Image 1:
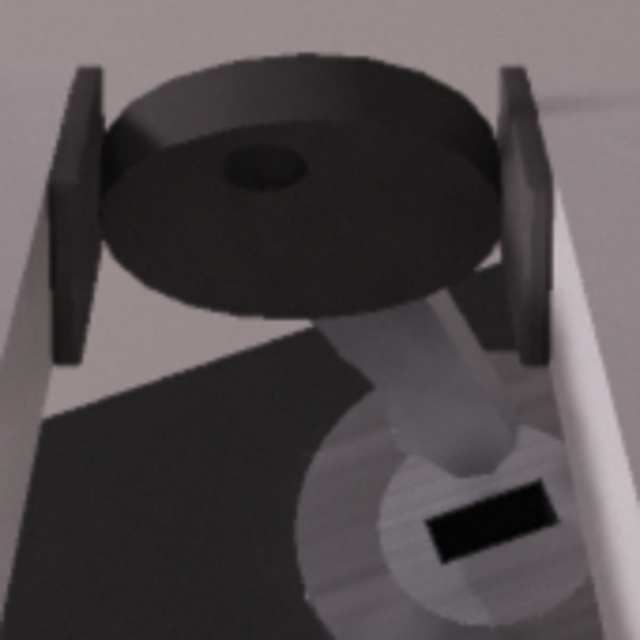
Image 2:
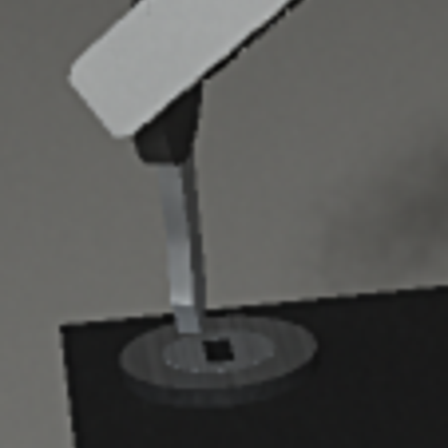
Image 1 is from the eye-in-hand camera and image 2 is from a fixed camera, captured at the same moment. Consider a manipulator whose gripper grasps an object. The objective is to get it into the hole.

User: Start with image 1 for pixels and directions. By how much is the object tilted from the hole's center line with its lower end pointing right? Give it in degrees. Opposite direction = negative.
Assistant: 12.0
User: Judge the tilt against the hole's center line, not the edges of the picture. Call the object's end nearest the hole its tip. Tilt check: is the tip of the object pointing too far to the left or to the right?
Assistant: right
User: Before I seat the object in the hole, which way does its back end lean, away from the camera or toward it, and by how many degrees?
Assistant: Toward the camera, by 3.0 degrees.
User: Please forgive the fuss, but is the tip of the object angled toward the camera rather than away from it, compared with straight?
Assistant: No
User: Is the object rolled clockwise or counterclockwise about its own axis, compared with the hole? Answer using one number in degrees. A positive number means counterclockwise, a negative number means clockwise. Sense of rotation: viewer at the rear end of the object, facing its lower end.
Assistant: -18.2
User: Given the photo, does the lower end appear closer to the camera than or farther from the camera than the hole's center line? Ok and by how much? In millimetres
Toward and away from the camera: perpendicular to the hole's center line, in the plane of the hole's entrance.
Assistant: 2.6 mm farther
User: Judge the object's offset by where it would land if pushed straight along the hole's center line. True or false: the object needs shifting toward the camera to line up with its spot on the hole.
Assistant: True
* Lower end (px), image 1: (474, 455)
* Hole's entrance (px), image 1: (491, 522)
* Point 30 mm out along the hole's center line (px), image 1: (452, 221)
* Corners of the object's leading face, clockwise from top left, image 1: (456, 438), (489, 432), (492, 473), (458, 478)
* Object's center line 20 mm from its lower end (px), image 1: (365, 291)
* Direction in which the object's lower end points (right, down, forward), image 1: [0.31, 0.49, 0.81]
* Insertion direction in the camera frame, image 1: [0.11, 0.58, 0.81]
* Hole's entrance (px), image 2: (218, 351)
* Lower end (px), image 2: (191, 327)
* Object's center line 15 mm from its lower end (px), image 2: (179, 203)
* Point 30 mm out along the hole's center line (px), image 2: (189, 72)
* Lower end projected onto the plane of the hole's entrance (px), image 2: (194, 353)
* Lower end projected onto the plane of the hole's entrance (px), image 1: (477, 481)
